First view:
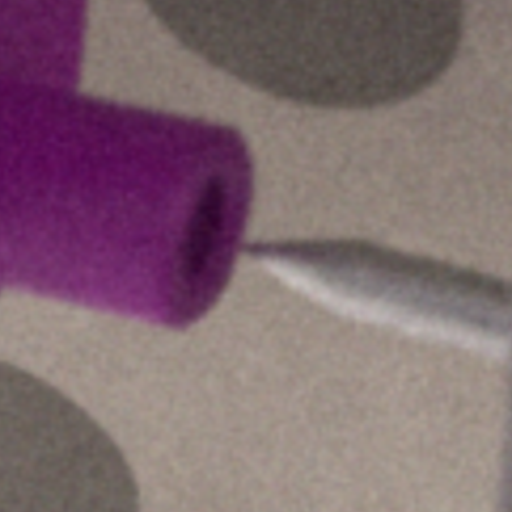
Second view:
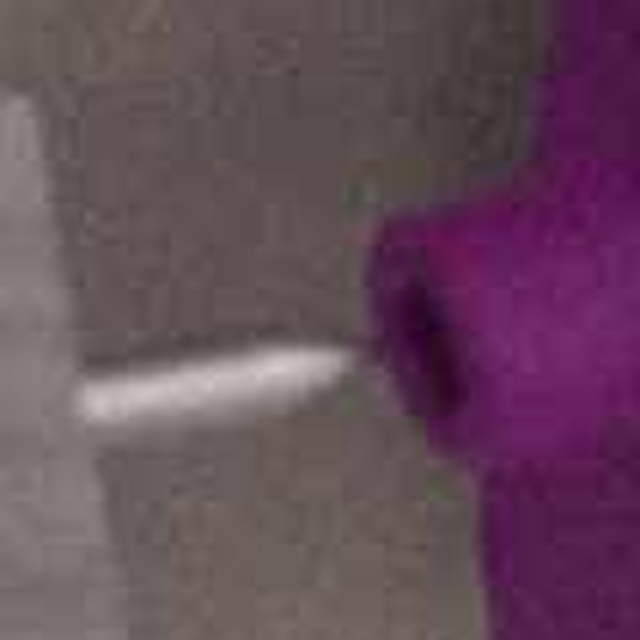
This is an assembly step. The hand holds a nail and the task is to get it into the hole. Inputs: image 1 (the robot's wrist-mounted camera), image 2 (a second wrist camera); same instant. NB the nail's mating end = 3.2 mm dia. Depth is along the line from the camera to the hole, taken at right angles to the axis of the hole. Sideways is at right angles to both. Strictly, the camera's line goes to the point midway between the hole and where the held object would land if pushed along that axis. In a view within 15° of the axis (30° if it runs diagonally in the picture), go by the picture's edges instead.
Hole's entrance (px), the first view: [213, 228]
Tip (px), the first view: [245, 246]
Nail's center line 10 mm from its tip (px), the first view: [463, 309]
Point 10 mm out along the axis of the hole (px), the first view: [427, 277]
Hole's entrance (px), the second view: [421, 345]
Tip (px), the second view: [385, 350]
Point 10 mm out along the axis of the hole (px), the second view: [160, 420]
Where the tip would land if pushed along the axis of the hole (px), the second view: [424, 339]
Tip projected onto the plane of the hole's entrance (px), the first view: [213, 239]
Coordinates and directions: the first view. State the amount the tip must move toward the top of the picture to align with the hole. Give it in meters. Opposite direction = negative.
0.000
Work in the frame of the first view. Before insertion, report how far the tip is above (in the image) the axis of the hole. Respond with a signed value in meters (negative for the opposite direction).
0.000
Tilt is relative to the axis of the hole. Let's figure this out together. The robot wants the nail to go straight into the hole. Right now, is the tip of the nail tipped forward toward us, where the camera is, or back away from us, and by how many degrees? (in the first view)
Forward toward us, 6 degrees.
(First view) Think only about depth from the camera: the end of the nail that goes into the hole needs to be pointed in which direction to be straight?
Away from the camera
